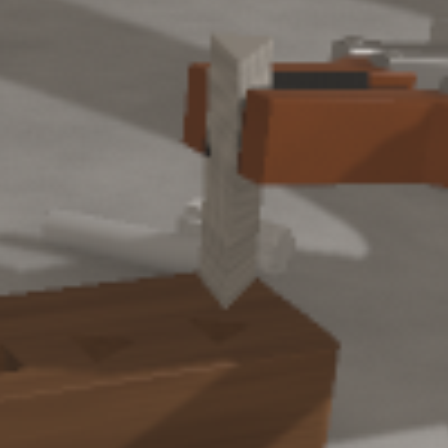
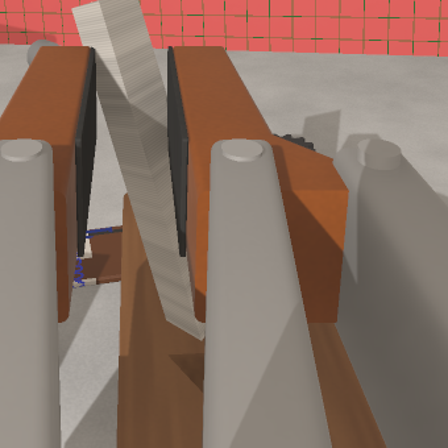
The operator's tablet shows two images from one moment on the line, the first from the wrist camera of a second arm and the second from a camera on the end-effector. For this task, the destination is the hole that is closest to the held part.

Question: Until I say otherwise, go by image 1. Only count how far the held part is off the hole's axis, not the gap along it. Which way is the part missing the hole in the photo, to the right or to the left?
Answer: It's missing it to the right.
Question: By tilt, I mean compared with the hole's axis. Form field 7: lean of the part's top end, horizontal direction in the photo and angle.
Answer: Left, 2°
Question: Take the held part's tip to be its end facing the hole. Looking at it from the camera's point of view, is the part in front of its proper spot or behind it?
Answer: front
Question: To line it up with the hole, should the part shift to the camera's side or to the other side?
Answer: the other side
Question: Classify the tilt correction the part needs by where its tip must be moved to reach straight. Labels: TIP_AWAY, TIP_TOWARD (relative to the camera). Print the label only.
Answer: TIP_TOWARD
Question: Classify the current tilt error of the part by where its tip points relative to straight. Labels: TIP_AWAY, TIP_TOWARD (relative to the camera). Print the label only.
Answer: TIP_AWAY
